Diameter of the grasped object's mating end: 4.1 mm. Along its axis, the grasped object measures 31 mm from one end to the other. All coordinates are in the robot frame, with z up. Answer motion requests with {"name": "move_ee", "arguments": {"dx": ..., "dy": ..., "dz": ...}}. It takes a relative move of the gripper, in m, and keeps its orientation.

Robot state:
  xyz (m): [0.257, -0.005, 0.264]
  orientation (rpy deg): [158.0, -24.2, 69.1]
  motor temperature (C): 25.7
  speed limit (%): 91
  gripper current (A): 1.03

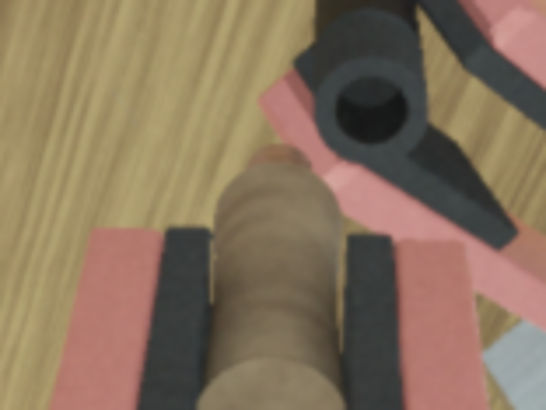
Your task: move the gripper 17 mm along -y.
{"name": "move_ee", "arguments": {"dx": 0.000, "dy": -0.017, "dz": 0.000}}
